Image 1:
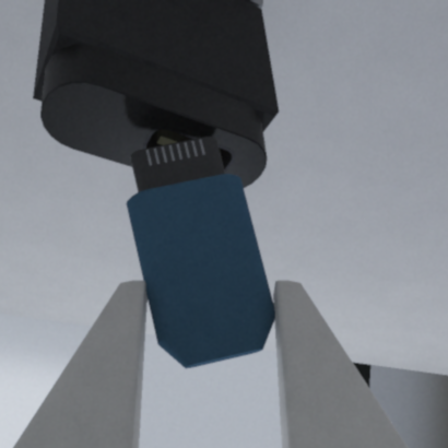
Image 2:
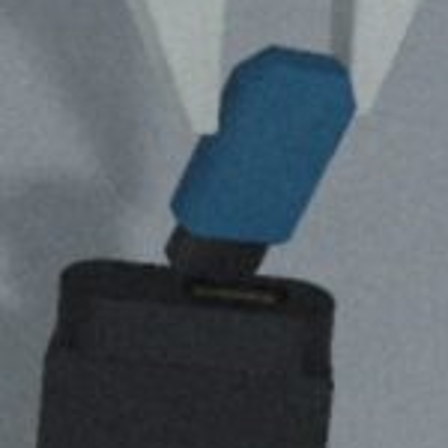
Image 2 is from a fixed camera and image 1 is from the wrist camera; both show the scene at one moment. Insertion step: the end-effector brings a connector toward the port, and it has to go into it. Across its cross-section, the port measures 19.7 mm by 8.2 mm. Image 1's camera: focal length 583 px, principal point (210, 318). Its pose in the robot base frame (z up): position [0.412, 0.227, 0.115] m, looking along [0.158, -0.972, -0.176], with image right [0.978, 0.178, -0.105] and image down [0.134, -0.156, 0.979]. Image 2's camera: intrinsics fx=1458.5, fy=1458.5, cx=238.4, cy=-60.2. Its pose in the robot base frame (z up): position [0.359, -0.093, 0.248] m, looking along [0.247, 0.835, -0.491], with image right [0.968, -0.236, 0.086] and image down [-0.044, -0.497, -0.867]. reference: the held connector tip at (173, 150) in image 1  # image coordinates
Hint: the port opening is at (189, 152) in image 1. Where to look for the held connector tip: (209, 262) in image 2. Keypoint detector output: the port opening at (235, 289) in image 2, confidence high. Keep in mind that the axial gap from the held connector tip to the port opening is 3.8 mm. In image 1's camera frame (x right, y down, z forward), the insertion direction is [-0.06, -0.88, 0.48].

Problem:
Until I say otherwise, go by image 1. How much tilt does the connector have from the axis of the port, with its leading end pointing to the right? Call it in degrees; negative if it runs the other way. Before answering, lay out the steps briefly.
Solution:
Leading end at (173, 150)
30 mm back along its center line: (205, 282)
If it were straight, that would be at (178, 266)
The difference has a component of 26.3 px to the right
At about 5.01 px/mm, that's 26.3 / 5.01 = 5.2 mm
Its tail end leans asin(5.2 / 30) = 10° that way, so its leading end points to the left
So: -10
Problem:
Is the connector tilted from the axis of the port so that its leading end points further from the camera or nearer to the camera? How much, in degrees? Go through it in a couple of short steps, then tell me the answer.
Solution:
If it were straight, the connector would be seen about 45° from end-on
It's seen about 64° from end-on
Its tail end leans 64 - 45 = 19° further from the camera, so its leading end points nearer to the camera
So: Nearer, 19 degrees
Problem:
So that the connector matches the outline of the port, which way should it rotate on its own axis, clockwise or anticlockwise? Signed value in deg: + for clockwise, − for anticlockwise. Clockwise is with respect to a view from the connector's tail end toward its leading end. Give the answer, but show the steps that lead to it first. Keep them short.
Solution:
Across its leading end, its midline runs from (130, 159) to (216, 142)
Matched to the port, that would run from (133, 148) to (210, 152)
So it's rolled about 28° anticlockwise
So: +28
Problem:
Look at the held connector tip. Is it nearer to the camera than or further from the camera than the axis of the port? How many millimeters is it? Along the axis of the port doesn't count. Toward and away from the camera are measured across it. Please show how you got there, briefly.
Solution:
Image 1: leading end at (173, 150), port at (189, 152)
Image 2: leading end at (209, 262), port at (235, 289)
Let g be the gap along the axis, d the offset away from image 1's camera, and s the offset to the right in image 1
s ≈ -3.6 mm
In image 1 it looks -0.6 mm out along the axis: 0.71 g + 0.7 d + 0.01 s = -0.6
In image 2 it looks 4.4 mm out along the axis: 0.93 g - 0.33 d + 0.18 s = 4.4
Solving: g = 3.8 mm, d = -4.6 mm
So: Nearer, 4.6 mm
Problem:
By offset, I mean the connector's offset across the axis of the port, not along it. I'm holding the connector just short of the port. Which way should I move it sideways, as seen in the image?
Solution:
Right.
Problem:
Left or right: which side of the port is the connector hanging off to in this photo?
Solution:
left
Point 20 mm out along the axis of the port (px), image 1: (194, 223)
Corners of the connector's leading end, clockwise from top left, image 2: (159, 246), (244, 254), (258, 279), (172, 272)
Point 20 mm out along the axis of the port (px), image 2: (246, 187)
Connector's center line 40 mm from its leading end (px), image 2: (294, 90)
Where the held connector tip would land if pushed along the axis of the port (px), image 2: (207, 281)
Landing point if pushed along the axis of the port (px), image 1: (172, 137)
